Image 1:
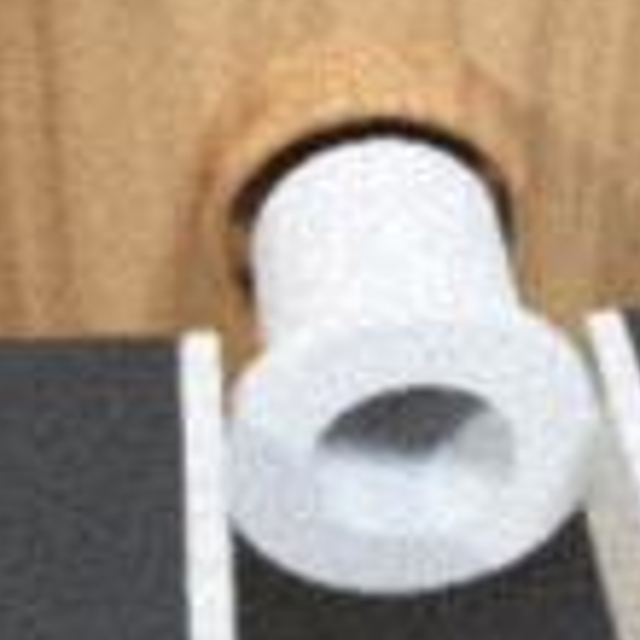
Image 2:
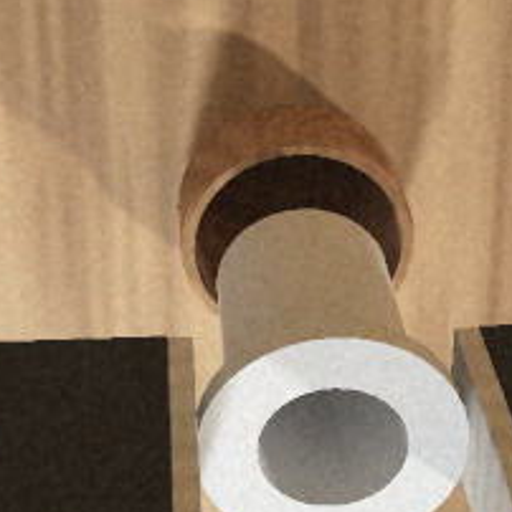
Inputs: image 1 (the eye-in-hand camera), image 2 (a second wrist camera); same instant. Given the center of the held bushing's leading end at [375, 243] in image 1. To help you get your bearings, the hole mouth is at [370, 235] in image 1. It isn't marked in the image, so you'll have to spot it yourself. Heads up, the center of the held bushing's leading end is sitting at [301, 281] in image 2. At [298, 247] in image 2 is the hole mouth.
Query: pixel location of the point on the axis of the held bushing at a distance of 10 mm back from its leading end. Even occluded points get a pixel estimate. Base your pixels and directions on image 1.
[393, 350]

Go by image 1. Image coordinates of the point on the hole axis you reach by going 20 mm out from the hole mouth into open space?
[405, 473]

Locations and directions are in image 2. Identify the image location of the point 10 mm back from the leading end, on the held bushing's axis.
[316, 360]

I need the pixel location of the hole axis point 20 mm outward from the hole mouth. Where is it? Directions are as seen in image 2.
[329, 398]

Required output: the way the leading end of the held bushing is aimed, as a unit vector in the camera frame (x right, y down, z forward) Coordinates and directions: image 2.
[-0.01, -0.38, 0.92]

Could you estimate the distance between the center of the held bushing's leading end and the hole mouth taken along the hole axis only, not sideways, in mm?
3

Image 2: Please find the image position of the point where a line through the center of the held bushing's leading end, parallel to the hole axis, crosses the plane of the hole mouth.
[298, 263]

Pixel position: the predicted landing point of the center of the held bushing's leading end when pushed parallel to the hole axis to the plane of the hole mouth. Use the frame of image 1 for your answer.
[370, 214]

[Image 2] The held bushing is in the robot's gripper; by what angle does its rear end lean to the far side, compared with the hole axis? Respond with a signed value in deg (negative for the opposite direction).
+3.6

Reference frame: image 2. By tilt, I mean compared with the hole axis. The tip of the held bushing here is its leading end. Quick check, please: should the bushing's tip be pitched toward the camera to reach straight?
No

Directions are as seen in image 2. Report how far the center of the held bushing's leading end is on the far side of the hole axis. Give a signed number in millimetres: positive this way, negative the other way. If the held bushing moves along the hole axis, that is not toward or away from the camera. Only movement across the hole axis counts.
+2

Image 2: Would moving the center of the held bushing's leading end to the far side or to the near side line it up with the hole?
near side

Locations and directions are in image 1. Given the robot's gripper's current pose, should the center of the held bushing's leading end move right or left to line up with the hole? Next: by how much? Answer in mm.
0 mm
